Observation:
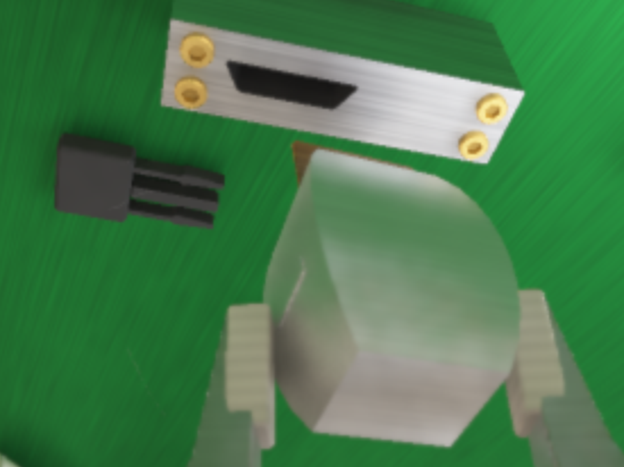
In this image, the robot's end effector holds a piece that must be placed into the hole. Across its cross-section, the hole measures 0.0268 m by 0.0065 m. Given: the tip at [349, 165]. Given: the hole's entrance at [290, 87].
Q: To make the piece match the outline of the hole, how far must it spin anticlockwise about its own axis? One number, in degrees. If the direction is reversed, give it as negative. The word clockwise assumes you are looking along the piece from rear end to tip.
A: 5
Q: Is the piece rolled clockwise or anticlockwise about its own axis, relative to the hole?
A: clockwise
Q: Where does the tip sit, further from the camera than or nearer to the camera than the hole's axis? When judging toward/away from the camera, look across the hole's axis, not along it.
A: further
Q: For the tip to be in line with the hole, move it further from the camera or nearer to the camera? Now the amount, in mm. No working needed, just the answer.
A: 11.9 mm nearer
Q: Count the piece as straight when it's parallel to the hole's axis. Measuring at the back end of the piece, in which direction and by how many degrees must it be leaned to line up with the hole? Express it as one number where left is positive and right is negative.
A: +3°
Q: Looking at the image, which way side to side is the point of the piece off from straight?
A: Left
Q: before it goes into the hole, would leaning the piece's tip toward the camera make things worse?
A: no
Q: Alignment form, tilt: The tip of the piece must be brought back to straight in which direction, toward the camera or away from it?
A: The tip must be brought back 2° toward the camera.
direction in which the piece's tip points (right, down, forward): [-0.10, -0.73, 0.68]
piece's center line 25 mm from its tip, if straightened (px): [363, 252]
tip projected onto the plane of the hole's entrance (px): [344, 131]
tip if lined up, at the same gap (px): [292, 121]
